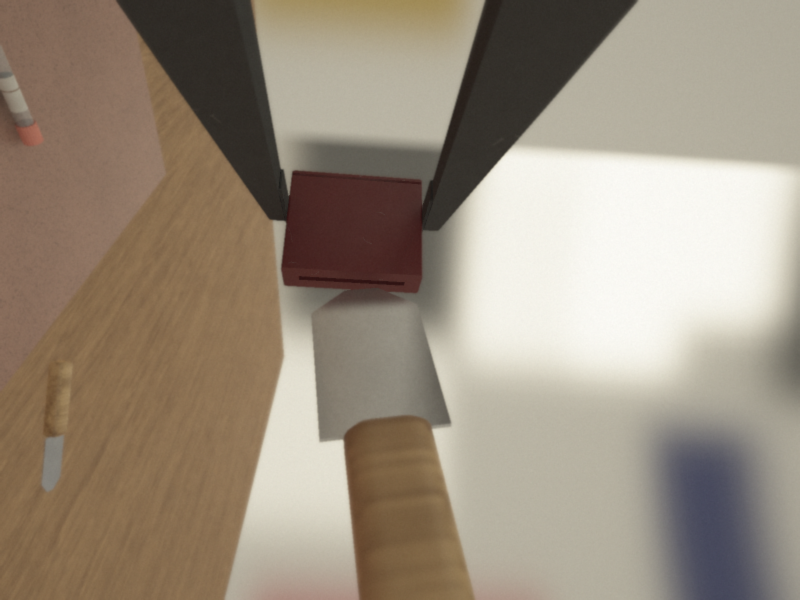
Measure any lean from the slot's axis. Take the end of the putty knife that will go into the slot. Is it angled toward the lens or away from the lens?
Away from the lens
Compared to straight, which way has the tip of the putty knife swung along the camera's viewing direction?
Away from the camera
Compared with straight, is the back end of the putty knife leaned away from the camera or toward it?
Toward the camera
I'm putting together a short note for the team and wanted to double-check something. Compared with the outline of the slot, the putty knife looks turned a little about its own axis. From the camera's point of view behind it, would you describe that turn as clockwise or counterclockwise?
Counterclockwise
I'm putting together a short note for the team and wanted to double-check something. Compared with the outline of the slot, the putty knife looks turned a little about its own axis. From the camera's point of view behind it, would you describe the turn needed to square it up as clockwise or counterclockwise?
Clockwise
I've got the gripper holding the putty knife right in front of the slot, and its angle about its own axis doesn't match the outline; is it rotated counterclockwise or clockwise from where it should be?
It's rotated 2° counterclockwise from where it should be.
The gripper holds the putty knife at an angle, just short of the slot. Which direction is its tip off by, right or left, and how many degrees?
Left, 8 degrees
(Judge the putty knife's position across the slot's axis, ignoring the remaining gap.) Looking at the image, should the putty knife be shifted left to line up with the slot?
Yes
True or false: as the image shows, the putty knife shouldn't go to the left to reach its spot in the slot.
False
